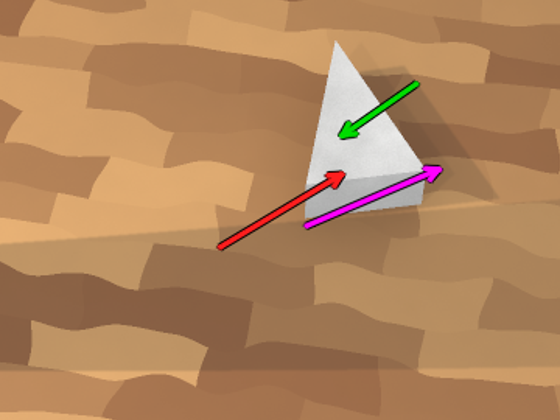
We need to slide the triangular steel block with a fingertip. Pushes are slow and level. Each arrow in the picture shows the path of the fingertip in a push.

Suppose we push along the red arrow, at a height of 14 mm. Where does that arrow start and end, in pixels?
From (220, 247) to (341, 174)

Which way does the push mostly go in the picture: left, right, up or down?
right

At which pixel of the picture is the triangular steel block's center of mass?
(354, 147)

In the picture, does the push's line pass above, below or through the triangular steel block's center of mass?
Below it

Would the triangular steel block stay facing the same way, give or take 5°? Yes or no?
No
